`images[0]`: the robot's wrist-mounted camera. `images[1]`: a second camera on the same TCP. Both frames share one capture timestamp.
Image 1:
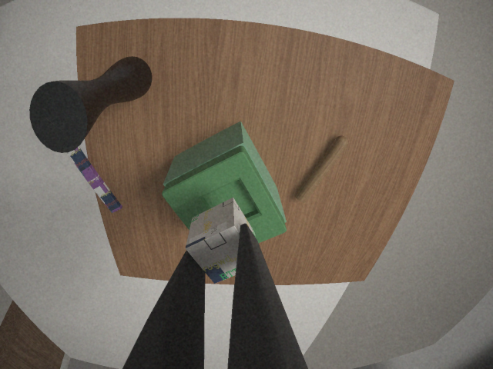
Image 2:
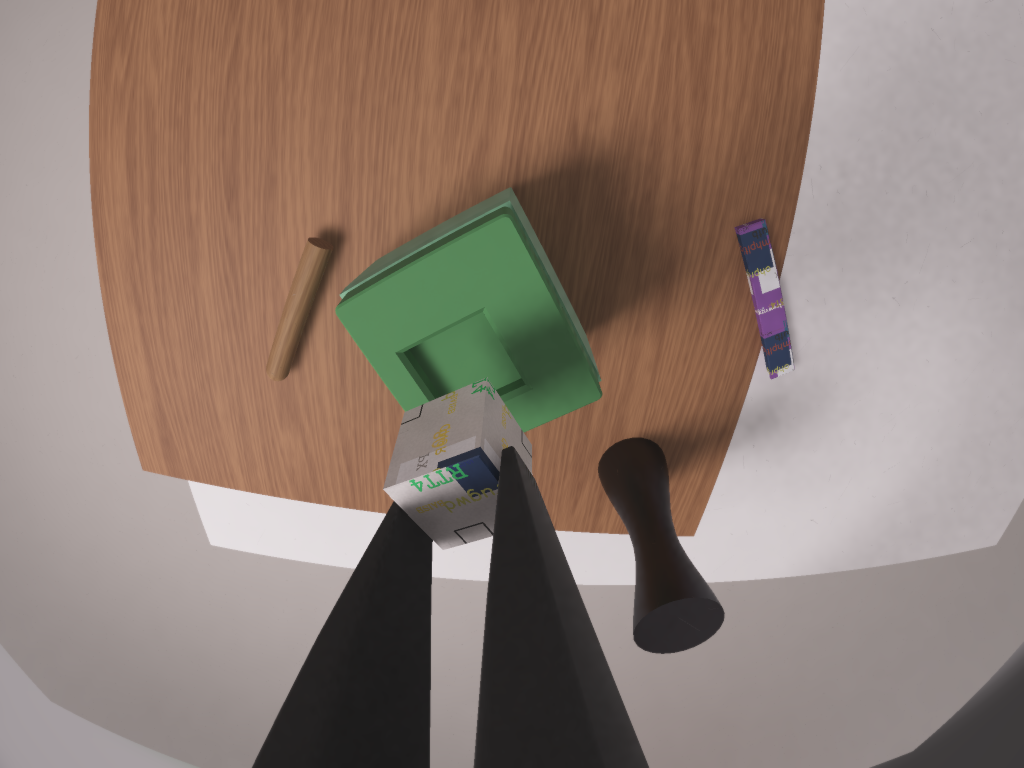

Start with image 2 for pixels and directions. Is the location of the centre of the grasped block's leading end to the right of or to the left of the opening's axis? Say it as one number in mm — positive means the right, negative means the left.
+3.5
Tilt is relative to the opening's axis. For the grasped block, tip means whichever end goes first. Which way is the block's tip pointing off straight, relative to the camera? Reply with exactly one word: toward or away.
toward
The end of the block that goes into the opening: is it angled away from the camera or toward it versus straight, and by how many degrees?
Toward the camera, 6°
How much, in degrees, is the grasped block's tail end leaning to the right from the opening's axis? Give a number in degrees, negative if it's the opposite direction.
-2
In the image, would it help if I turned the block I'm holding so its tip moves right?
No
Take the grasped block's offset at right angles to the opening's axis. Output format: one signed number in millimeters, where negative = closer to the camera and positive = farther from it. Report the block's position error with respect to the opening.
4.7
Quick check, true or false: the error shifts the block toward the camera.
False
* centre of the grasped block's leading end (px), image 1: [224, 225]
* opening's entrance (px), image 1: [229, 207]
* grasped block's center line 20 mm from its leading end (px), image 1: [223, 242]
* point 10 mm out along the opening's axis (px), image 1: [229, 214]
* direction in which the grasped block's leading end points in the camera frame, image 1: [-0.06, -0.41, 0.91]
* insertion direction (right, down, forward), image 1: [-0.02, -0.50, 0.87]
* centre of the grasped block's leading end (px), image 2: [469, 428]
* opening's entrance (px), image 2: [464, 371]
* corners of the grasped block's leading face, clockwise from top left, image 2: [404, 411], [487, 376], [531, 444], [453, 472]
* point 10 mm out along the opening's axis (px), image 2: [463, 384]
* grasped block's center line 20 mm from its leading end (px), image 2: [463, 471]
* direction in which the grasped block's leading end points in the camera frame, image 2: [0.02, -0.58, 0.81]
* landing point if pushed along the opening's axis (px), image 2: [472, 382]
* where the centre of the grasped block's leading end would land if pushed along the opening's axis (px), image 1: [225, 201]
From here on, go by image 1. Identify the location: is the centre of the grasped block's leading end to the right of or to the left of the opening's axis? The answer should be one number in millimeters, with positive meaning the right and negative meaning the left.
-3.3
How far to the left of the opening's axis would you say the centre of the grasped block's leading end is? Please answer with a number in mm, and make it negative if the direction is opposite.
+3.3
